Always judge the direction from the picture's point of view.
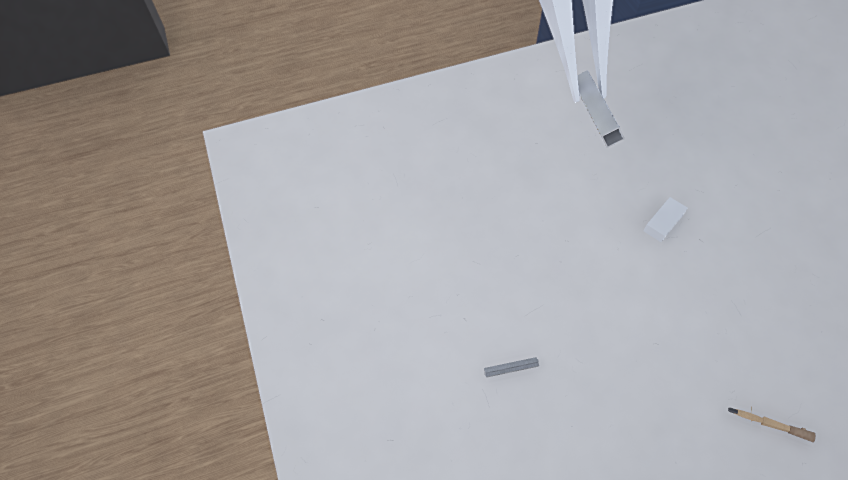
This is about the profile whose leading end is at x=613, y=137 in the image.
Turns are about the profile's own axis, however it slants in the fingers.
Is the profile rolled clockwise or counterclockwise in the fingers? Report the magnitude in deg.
Counterclockwise, 28°
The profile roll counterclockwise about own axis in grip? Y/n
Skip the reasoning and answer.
Yes
